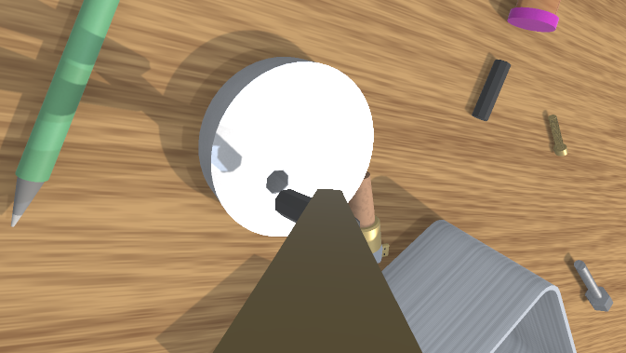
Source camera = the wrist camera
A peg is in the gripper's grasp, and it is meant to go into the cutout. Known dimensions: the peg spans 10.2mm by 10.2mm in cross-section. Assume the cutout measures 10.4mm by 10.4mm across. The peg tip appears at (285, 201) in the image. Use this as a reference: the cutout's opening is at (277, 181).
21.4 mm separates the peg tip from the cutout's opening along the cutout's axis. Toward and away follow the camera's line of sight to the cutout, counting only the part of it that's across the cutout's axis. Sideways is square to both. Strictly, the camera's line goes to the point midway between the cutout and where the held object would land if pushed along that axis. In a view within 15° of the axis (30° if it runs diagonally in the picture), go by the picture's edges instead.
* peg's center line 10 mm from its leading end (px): (298, 207)
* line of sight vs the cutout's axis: 33 degrees
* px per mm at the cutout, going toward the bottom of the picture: 2.2
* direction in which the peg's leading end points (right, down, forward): [-0.55, -0.01, 0.83]
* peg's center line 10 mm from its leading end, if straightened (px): (296, 212)
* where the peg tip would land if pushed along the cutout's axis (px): (265, 182)
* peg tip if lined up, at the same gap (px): (298, 200)
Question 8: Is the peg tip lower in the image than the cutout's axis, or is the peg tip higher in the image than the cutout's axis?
lower
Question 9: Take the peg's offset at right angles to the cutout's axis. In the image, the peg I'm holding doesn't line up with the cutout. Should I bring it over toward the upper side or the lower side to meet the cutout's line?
upper
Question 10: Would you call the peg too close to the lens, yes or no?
Yes
